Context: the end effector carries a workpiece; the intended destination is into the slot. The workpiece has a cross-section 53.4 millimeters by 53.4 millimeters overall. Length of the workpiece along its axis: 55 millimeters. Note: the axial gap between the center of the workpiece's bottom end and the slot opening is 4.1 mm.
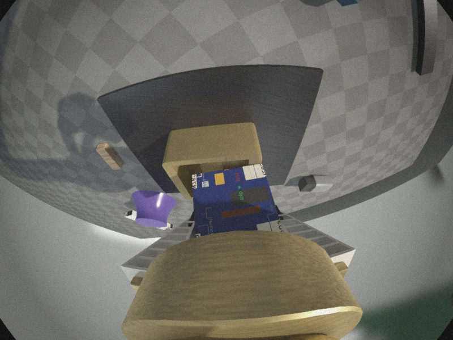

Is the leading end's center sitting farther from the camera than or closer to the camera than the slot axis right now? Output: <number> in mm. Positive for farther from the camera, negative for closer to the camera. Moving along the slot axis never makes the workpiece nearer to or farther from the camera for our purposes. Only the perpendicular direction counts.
1.9
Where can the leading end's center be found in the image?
x=229, y=186
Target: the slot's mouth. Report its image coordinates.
x=214, y=182
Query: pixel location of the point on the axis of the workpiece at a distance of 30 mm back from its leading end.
x=234, y=218
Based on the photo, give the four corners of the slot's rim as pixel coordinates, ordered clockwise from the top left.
x=172, y=166, x=249, y=159, x=247, y=193, x=191, y=197
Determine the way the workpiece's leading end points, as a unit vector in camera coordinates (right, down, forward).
[-0.14, -0.79, 0.59]
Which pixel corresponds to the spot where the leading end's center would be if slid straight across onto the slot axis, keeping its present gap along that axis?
x=214, y=186
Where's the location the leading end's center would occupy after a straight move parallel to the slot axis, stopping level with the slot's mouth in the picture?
x=228, y=182
